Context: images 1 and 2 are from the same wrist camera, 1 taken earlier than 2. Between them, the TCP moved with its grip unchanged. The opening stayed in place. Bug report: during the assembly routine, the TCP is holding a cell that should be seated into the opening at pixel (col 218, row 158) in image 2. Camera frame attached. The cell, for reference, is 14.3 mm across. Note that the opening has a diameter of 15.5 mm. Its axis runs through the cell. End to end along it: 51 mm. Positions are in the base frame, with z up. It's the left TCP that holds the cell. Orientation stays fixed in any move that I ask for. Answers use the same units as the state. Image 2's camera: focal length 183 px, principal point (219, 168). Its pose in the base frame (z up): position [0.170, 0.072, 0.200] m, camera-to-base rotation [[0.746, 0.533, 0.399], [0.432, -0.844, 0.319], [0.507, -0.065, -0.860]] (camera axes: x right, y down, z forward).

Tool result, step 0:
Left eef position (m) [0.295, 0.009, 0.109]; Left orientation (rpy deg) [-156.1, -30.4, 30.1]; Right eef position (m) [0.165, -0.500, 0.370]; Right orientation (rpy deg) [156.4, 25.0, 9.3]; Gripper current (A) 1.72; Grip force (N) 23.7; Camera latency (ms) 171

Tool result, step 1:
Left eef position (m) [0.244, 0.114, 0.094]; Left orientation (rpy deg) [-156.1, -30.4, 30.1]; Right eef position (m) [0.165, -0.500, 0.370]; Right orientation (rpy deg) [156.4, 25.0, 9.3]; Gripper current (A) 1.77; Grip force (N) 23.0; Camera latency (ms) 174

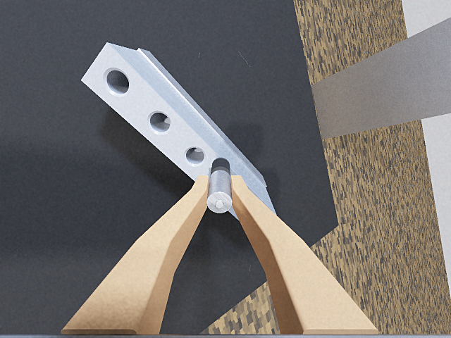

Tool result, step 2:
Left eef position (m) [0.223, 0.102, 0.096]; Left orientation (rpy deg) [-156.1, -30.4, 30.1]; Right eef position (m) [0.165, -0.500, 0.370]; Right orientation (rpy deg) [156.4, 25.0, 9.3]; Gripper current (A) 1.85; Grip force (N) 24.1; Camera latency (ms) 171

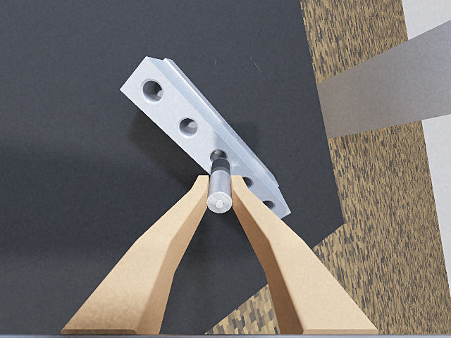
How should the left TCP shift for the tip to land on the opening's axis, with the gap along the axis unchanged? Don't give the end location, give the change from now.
[0.001, -0.003, -0.003]
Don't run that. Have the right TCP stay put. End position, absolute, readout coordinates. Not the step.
[0.165, -0.500, 0.370]
